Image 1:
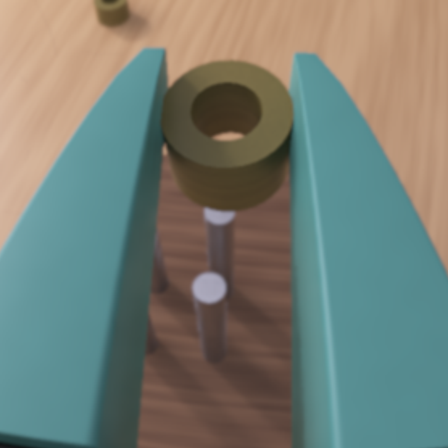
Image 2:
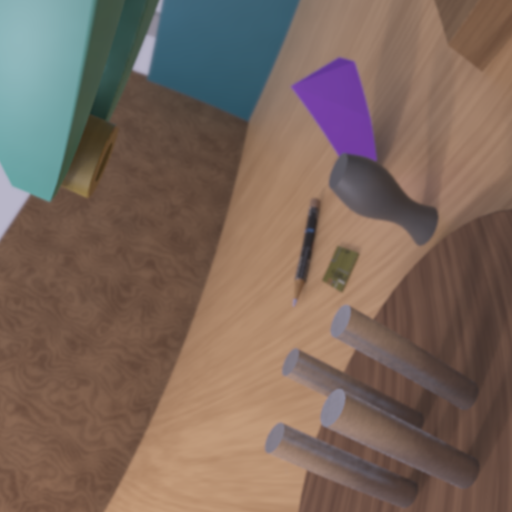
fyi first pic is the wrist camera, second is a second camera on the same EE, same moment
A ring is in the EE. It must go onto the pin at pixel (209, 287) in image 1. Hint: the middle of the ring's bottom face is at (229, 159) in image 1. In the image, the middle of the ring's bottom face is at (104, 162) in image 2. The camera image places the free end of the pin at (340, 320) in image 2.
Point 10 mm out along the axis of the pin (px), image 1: (208, 270)
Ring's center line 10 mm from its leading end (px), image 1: (227, 119)
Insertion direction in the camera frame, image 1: [0.02, 0.68, 0.73]
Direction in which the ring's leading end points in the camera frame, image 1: [0.05, 0.65, 0.76]
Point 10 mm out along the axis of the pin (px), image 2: (307, 303)
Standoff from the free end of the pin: 65.5 mm
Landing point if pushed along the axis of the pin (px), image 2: (357, 284)
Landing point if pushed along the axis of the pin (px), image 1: (230, 315)

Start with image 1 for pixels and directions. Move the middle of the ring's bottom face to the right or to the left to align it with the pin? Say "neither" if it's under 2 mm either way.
Left

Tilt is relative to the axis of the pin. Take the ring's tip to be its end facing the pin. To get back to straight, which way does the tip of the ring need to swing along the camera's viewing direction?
Toward the camera

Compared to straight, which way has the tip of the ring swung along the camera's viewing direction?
Away from the camera

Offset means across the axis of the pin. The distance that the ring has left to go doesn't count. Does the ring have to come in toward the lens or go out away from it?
out

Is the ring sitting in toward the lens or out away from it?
in
